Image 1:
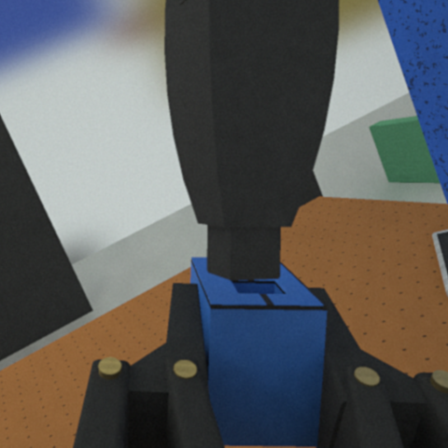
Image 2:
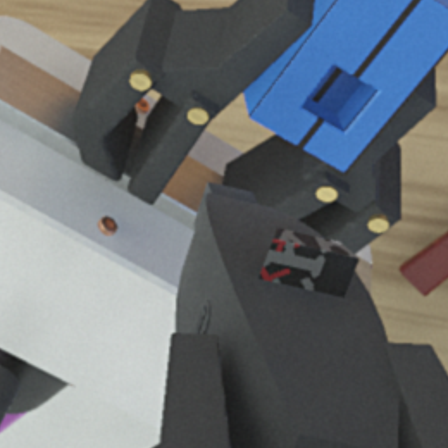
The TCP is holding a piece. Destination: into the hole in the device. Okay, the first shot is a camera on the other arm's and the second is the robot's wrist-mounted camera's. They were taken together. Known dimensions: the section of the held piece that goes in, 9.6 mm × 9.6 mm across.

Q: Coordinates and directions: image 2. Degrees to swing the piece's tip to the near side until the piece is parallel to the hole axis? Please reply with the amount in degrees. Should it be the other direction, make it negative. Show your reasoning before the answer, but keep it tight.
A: If it were straight, the piece would be seen about 31° from end-on
It's seen about 25° from end-on
Its rear end leans 31 - 25 = 6° to the near side, so its tip points to the far side
Answer: 6
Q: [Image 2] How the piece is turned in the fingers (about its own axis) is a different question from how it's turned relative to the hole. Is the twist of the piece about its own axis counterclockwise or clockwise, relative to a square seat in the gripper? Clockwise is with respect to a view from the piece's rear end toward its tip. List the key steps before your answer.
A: Across its tip, its midline runs from [201, 202] to [243, 212]
Square in the fingers, that would run from [200, 207] to [244, 207]
So it's rolled about 13° clockwise
Answer: Clockwise
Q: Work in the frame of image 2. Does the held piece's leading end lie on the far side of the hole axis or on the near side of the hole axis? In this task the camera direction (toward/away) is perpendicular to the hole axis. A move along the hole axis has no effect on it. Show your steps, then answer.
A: Image 2: tip at [222, 207], hole at [339, 99]
Image 1: tip at [242, 275], hole at [258, 285]
Let g be the gap along the axis, d the offset away from image 2's camera, and s the offset to the right in image 2
s ≈ -28.2 mm
In image 2 it looks 10.5 mm out along the axis: 0.45 g + 0.88 d + 0.14 s = 10.5
In image 1 it looks 1.5 mm out along the axis: 0.96 g - 0.13 d + 0.27 s = 1.5
Solving: g = 11.0 mm, d = 10.8 mm
Answer: Far side
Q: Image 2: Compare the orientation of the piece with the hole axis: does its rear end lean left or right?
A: Right
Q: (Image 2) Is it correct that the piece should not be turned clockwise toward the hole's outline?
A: No
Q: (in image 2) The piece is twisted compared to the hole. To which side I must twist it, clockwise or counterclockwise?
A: Clockwise
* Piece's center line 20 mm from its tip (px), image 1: [243, 164]
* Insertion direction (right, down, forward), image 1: [-0.01, 0.99, 0.14]
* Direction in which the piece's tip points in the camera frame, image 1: [-0.01, 1.00, -0.01]
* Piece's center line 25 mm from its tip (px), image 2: [244, 262]
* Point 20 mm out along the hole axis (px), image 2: [359, 144]
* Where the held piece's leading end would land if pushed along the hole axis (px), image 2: [218, 181]
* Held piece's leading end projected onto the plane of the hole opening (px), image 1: [239, 333]
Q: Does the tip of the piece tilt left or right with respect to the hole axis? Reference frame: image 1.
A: Right
